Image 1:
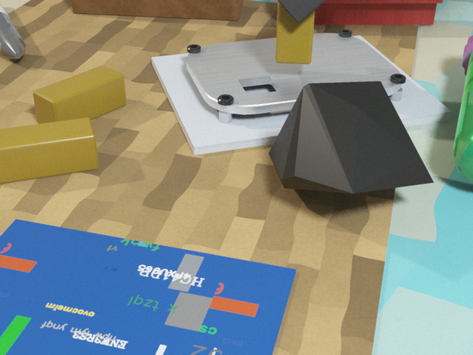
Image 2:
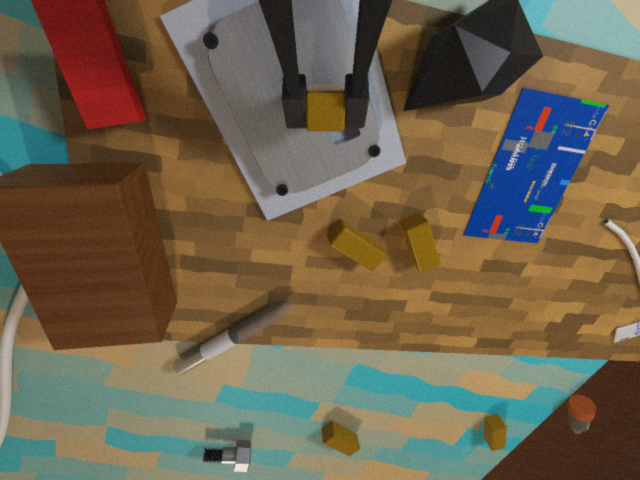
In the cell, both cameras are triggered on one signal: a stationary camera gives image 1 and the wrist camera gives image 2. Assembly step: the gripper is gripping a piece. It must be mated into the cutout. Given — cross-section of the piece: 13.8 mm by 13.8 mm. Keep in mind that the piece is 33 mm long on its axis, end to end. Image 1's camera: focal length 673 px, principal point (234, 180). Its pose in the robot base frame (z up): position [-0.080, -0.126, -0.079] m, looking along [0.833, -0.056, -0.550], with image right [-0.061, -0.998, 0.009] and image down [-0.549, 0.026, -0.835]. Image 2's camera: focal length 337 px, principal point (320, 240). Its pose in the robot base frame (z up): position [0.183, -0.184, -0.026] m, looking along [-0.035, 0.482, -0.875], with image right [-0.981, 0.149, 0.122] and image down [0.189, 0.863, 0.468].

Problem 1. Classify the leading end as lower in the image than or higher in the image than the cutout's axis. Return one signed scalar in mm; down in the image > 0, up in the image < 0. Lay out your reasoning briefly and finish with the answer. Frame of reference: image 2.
Leading end at (325, 101), cutout at (343, 127)
Gap along the axis ≈ 7.0 mm
Pushed straight in, it lands at (323, 99)
Its miss has a component of 27.8 px up in the image
Scale that way ≈ 2.26 px/mm
Offset = 27.8 / 2.26 = 12.3 mm
Answer: -12.3
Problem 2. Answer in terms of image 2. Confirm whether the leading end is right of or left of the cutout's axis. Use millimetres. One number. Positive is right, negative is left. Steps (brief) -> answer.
Leading end at (325, 101), cutout at (343, 127)
Gap along the axis ≈ 7.0 mm
Pushed straight in, it lands at (323, 99)
Its miss has a component of 20.3 px left
Scale that way ≈ 2.11 px/mm
Offset = 20.3 / 2.11 = 9.6 mm
Answer: -9.6
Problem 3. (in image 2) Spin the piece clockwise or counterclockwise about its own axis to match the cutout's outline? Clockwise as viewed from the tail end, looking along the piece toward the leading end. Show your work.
Across its leading end, its midline runs from (311, 101) to (339, 101)
Matched to the cutout, that would run from (312, 106) to (338, 95)
So it's rolled about 21° clockwise
Answer: counterclockwise
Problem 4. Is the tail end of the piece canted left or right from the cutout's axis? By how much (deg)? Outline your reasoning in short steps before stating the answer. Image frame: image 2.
Leading end at (325, 101)
30 mm back along its center line: (325, 110)
If it were straight, that would be at (336, 110)
The difference has a component of 11.1 px left
At about 2.73 px/mm, that's 11.1 / 2.73 = 4.1 mm
Its tail end leans asin(4.1 / 30) = 8° that way, so its leading end points right
Answer: left, 8°
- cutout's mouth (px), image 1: (259, 84)
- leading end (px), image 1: (293, 59)
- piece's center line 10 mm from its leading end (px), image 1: (294, 33)
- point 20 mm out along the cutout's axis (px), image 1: (261, 35)
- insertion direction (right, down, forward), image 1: [-0.01, 0.84, 0.55]
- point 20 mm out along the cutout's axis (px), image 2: (351, 135)
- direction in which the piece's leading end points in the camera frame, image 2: [0.01, -0.47, 0.88]
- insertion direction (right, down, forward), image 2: [-0.12, -0.47, 0.88]
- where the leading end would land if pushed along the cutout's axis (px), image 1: (292, 75)
